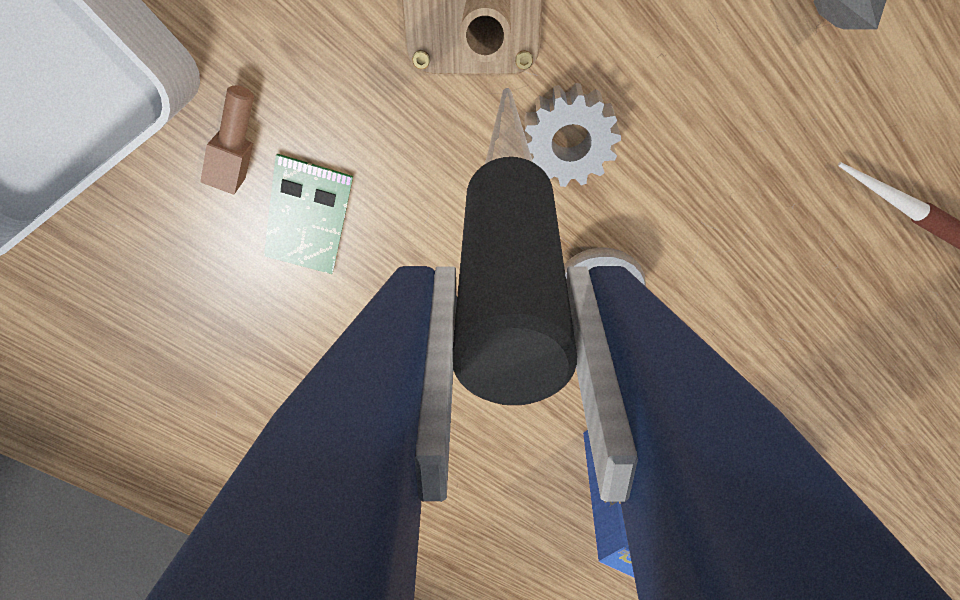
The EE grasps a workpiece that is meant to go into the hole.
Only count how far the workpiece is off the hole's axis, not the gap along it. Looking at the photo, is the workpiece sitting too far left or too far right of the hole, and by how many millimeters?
Too far right, 5.8 mm
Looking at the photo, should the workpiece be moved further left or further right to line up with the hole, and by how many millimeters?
Further left, 5.8 mm
